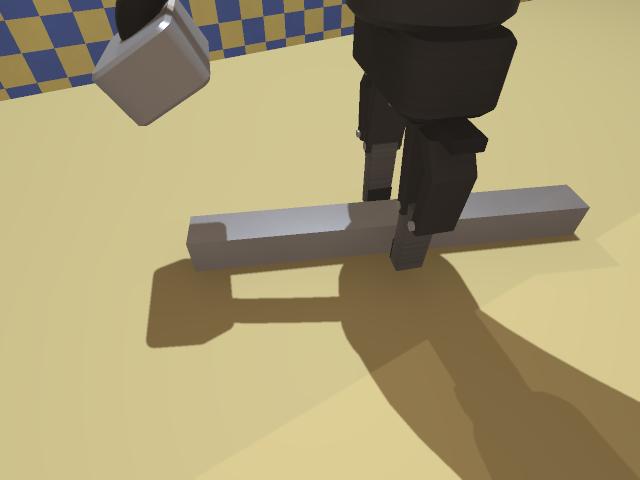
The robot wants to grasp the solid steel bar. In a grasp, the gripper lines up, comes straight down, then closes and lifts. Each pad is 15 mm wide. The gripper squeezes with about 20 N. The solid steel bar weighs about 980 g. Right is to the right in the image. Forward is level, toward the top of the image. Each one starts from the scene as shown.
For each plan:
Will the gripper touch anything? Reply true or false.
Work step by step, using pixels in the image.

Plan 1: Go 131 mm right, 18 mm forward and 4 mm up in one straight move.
Path of the gripper's tip: (389, 229) to (592, 206)
Height above the table: 10 mm to 14 mm
Nothing is in the way.
Answer: false

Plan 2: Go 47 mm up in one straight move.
Path of the gripper's tip: (389, 229) to (400, 163)
Height above the table: 10 mm to 58 mm
Nothing is in the way.
Answer: false
